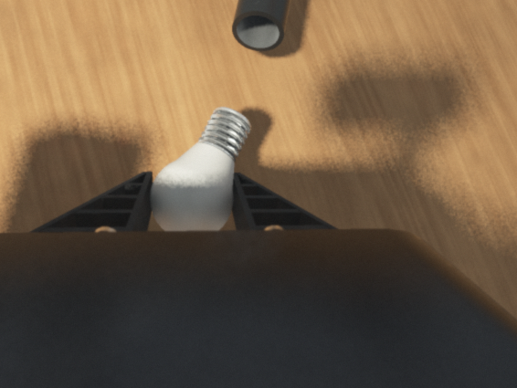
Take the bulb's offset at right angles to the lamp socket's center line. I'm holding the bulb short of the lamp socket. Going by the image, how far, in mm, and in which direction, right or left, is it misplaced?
2.5 mm, left

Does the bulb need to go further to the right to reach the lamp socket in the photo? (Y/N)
Y

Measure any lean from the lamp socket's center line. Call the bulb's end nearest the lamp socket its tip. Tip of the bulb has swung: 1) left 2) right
2

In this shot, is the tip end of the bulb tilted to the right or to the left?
It's tilted to the right.

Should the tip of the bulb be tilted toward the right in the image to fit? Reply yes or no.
no

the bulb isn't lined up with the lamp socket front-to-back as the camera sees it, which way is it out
back, away from the camera

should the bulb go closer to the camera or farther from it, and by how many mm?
closer to the camera, 3.2 mm

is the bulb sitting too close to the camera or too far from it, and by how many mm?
too far from the camera, 3.2 mm
